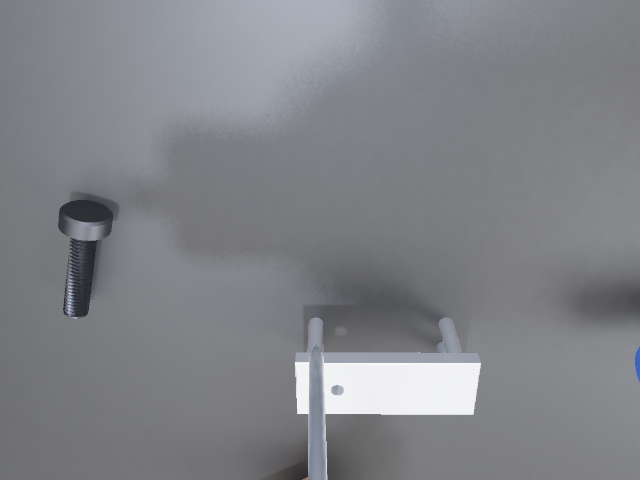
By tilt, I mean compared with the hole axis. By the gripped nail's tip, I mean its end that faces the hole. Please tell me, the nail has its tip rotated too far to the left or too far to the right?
Too far to the left.

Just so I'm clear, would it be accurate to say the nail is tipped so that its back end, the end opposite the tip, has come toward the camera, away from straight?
Yes

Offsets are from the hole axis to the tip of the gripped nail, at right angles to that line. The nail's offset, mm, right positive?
-6.1 mm

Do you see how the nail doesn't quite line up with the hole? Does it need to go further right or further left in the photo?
It needs to go further right.

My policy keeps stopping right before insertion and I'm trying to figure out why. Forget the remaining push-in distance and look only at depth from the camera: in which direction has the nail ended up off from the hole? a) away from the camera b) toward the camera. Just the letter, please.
b

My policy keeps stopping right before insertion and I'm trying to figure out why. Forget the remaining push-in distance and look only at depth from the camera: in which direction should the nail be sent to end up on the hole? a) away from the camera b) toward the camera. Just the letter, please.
a
